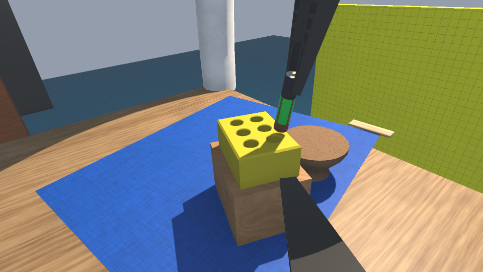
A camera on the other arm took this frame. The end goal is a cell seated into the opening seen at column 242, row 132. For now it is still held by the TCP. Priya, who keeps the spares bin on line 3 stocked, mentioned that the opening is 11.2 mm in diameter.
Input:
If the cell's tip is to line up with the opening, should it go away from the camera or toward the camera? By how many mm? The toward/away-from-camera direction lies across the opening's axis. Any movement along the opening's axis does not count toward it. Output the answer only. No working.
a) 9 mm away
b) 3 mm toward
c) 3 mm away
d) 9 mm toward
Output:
c
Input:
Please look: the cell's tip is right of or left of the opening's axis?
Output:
Right
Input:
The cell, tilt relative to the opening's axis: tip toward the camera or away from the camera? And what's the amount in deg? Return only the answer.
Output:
Away, 10°
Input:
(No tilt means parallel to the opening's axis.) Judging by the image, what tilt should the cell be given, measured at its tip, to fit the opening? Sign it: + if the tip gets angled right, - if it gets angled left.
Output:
8°
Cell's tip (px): (280, 128)
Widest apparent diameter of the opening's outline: 15 px
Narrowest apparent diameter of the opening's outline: 7 px
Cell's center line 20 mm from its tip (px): (285, 106)
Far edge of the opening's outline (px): (243, 128)
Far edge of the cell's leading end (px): (280, 124)
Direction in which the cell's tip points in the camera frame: [-0.09, 0.75, 0.65]
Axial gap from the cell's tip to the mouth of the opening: 4 mm
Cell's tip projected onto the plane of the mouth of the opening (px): (280, 133)
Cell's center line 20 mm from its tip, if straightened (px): (281, 103)
